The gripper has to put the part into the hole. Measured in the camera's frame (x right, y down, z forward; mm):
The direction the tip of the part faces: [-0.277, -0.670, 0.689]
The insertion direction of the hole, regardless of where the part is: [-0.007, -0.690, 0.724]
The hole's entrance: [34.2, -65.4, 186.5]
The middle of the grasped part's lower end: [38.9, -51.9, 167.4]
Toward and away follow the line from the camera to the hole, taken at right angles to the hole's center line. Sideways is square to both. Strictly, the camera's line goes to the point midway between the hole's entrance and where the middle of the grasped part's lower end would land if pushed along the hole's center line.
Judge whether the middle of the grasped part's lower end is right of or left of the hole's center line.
right
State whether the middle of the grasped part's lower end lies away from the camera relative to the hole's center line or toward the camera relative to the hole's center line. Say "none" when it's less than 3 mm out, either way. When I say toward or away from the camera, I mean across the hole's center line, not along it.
none
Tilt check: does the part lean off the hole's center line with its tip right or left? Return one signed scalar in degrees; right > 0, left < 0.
-14
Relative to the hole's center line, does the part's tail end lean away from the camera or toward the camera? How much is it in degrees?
away, 7°
